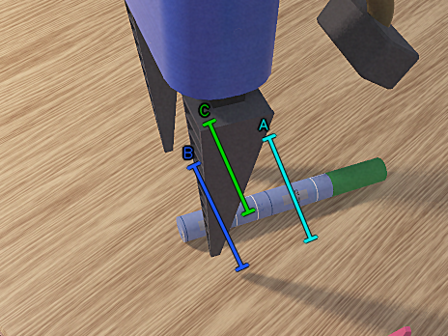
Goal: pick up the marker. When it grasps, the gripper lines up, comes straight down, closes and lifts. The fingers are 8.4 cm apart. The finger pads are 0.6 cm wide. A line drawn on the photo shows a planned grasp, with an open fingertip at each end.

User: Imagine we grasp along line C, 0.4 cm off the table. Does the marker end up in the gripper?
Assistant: No.
